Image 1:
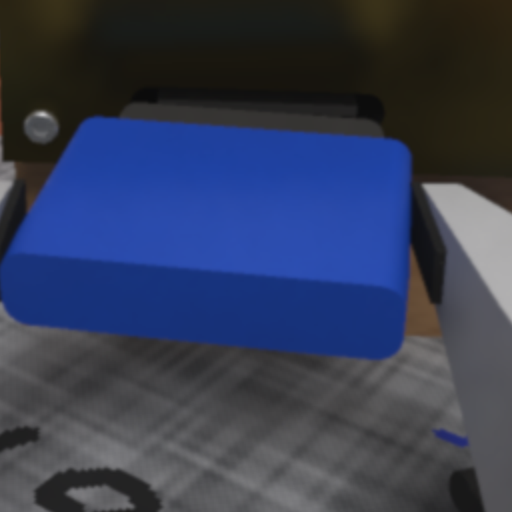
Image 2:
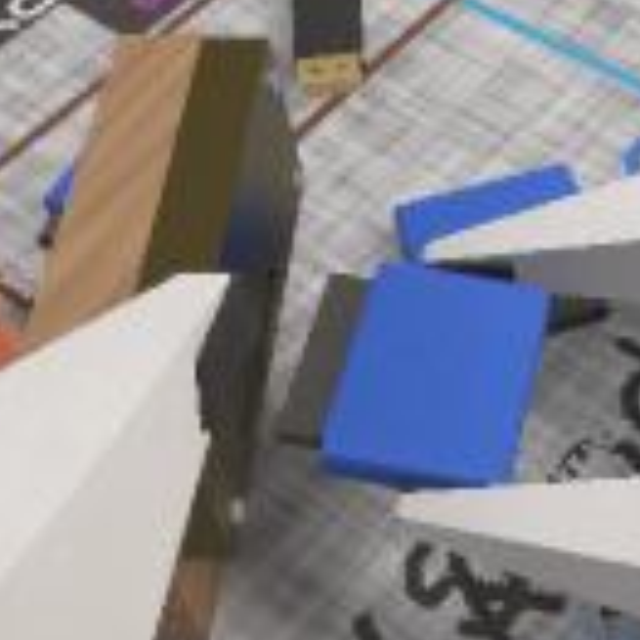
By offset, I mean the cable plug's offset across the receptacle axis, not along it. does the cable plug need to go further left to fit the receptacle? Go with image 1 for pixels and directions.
no
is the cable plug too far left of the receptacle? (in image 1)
yes
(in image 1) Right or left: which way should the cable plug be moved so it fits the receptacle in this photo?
right
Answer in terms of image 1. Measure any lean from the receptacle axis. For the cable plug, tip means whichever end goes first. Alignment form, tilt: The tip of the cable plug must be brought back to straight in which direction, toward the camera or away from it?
The tip must be brought back 3.9° away from the camera.
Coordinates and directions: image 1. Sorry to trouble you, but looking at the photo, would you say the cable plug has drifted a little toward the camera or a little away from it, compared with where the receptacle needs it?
toward
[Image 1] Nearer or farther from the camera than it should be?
nearer
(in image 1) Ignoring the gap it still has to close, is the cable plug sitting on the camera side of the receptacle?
Yes
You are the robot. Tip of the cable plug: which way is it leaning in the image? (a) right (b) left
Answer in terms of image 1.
a
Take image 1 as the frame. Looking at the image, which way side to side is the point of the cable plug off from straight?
Right
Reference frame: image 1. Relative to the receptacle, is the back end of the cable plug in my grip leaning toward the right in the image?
No
